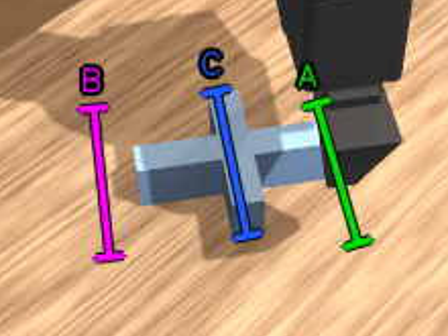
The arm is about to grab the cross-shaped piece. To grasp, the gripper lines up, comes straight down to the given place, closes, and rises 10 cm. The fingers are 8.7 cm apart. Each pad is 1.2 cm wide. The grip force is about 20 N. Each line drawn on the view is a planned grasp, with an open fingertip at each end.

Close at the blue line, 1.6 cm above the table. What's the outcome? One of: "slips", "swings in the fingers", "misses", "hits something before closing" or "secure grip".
secure grip
